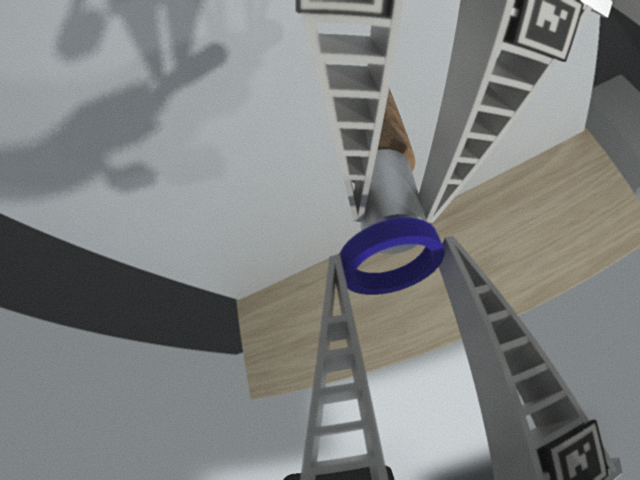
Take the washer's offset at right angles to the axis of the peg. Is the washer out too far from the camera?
No

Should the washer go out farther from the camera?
Yes

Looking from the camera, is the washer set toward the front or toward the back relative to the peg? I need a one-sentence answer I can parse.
It is set toward the front.

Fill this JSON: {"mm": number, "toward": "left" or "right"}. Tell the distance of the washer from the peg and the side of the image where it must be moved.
{"mm": 2.9, "toward": "right"}

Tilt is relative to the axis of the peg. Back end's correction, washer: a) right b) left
b
